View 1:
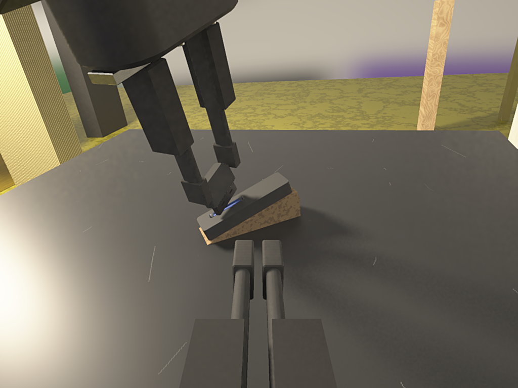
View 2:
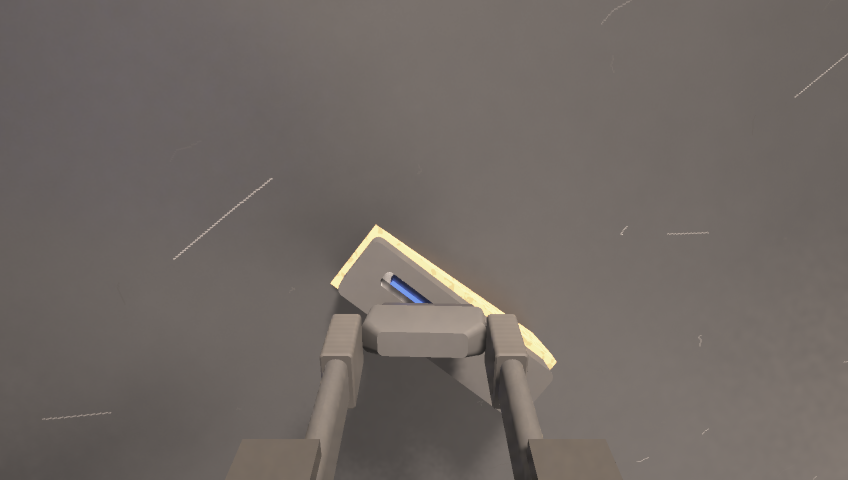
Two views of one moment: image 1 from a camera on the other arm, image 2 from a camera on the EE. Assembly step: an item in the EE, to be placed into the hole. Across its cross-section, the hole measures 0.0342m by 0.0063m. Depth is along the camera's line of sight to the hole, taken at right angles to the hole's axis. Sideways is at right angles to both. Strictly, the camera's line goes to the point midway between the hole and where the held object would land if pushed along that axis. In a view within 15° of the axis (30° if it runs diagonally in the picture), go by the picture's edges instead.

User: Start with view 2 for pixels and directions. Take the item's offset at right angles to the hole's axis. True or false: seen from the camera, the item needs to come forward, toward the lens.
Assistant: True
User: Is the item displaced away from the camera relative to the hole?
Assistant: Yes
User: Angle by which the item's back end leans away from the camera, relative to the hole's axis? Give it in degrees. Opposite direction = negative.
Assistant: 1
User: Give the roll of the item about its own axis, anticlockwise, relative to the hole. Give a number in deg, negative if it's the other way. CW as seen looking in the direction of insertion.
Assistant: 38
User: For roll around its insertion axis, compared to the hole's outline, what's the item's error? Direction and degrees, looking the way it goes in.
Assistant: Counterclockwise 38°
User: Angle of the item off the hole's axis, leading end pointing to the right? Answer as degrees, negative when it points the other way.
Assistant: 5
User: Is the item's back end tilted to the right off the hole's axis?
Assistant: No
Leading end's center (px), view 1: (227,201)
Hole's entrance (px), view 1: (226,207)
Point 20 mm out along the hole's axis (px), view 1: (217,189)
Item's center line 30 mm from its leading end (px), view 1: (211,175)
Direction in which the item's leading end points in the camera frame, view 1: [0.37, 0.71, 0.60]
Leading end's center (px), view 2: (428,310)
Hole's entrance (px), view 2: (420,304)
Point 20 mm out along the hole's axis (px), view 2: (421,322)
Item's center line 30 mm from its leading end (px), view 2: (422,341)
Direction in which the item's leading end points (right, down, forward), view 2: [0.06, -0.19, 0.98]
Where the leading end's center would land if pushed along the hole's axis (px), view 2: (427,306)
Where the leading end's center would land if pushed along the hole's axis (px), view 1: (228,205)
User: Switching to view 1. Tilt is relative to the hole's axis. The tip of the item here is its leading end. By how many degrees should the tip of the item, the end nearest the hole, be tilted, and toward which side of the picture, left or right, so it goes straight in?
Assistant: 3° to the left
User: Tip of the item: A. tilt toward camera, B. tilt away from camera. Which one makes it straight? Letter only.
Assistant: A
